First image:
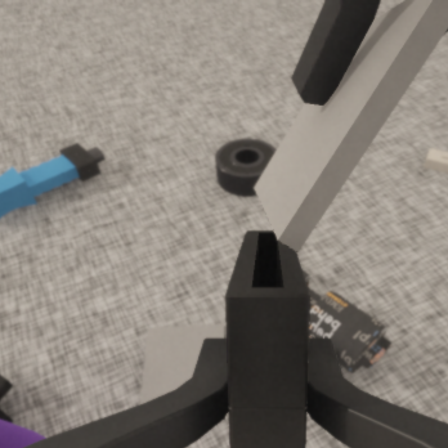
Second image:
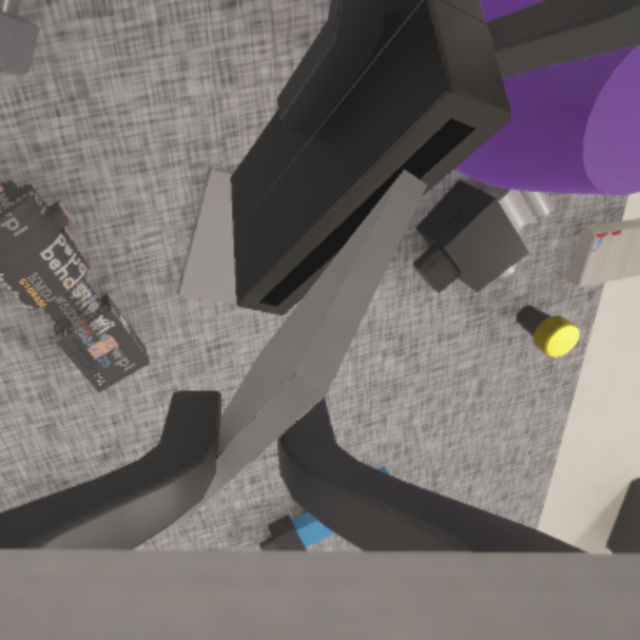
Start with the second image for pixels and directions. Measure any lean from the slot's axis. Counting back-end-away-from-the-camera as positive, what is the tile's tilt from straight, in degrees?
-23 degrees
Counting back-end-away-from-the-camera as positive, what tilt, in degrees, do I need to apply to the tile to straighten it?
23 degrees
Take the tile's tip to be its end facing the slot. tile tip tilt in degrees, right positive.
23
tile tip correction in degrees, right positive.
-23
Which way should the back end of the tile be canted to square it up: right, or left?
It should be canted right.
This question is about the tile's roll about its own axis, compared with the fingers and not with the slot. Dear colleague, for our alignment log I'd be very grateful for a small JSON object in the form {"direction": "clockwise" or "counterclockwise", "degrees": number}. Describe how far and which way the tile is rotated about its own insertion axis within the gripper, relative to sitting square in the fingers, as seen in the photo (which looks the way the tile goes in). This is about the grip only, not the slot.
{"direction": "clockwise", "degrees": 24}
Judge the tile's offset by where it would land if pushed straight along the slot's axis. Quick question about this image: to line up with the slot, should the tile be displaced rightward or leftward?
It should be displaced rightward.
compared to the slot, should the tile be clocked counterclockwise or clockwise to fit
clockwise
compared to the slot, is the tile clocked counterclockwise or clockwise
counterclockwise
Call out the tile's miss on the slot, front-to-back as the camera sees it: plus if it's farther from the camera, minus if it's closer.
+4.7 mm
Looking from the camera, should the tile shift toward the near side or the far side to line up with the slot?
Near side
